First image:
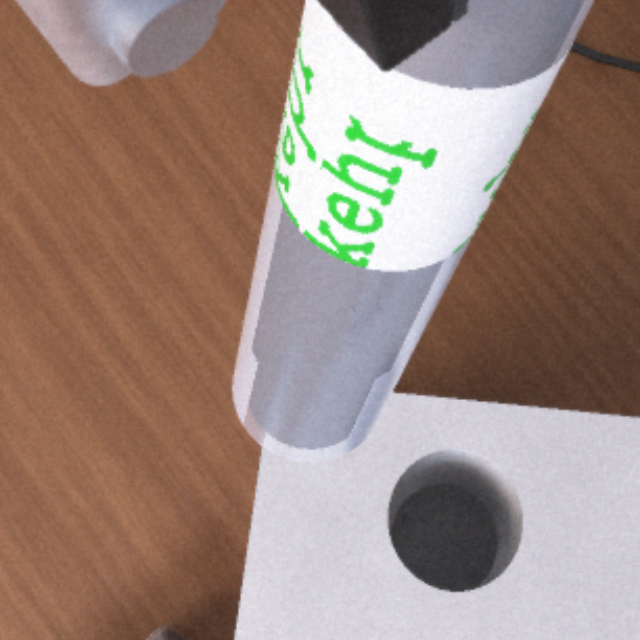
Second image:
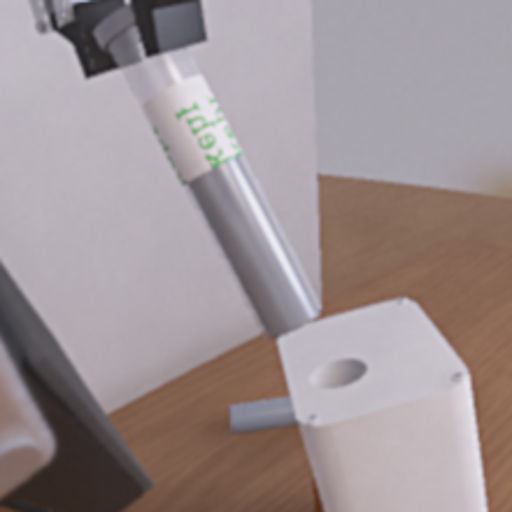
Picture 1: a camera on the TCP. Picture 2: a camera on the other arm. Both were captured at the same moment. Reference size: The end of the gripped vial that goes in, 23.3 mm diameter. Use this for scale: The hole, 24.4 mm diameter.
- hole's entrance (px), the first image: [455, 518]
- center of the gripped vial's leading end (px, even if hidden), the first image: [307, 390]
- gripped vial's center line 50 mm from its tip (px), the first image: [364, 228]
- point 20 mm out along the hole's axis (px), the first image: [461, 507]
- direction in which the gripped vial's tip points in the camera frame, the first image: [-0.18, 0.56, 0.81]
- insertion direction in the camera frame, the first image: [0.02, 0.41, 0.91]
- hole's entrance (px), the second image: [338, 373]
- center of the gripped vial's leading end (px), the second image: [293, 324]
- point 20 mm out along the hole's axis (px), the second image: [327, 330]
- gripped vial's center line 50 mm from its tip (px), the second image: [227, 198]
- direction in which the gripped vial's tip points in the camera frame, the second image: [0.44, 0.84, 0.33]
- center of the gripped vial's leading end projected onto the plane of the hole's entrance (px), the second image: [317, 411]
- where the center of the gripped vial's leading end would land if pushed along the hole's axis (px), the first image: [323, 430]
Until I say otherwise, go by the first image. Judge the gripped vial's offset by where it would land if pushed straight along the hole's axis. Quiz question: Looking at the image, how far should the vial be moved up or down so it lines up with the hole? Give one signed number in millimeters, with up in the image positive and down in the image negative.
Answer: -16 mm
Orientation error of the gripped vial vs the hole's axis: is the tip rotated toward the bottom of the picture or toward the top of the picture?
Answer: down
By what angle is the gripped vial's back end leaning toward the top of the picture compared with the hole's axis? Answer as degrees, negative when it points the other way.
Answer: 11
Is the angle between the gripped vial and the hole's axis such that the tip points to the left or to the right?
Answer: left
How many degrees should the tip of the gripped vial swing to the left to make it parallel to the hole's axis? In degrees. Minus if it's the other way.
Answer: -12
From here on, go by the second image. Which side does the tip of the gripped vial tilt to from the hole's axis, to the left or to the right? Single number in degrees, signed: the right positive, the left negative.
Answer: 12
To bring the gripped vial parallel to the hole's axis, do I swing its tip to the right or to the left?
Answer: left
